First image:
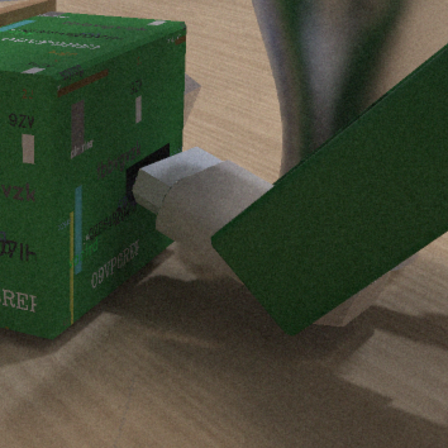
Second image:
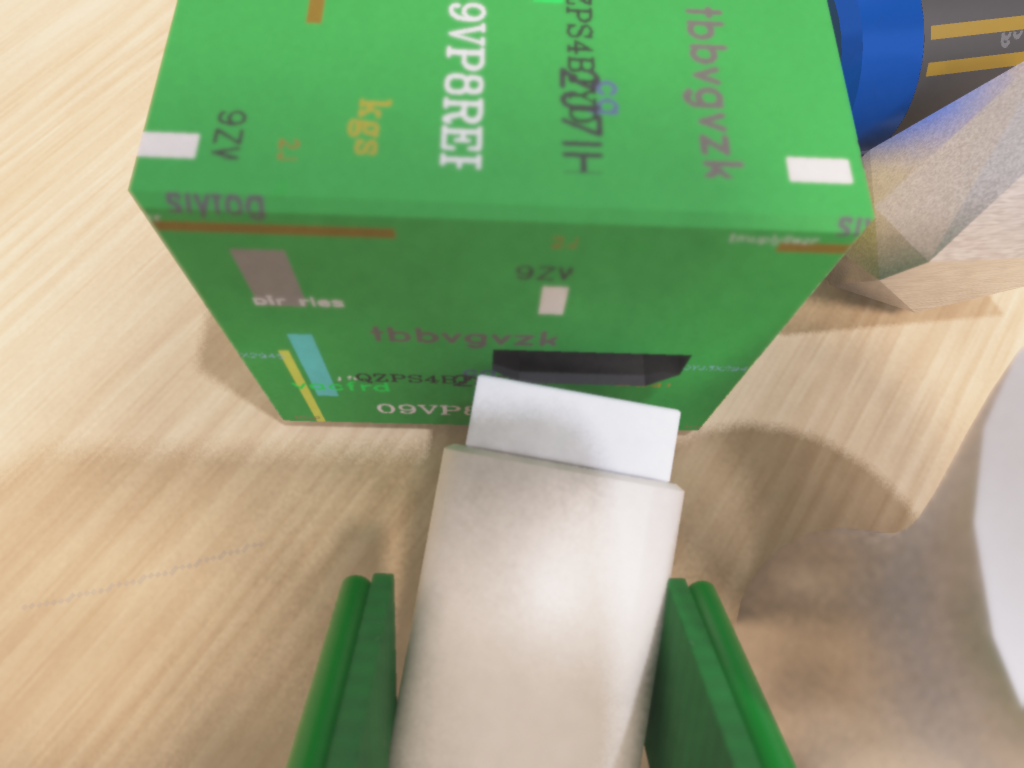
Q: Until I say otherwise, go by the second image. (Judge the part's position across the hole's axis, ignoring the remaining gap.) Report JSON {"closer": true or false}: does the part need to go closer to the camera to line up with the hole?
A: {"closer": false}
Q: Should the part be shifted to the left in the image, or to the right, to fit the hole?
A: It should be shifted to the right.
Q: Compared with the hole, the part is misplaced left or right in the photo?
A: Left
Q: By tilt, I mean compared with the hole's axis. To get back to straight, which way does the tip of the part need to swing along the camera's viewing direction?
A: Away from the camera
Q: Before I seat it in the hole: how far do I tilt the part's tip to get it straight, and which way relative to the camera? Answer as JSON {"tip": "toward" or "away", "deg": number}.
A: {"tip": "away", "deg": 18}
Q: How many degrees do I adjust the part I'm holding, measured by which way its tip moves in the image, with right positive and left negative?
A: -11°
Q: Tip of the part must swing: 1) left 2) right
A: 1
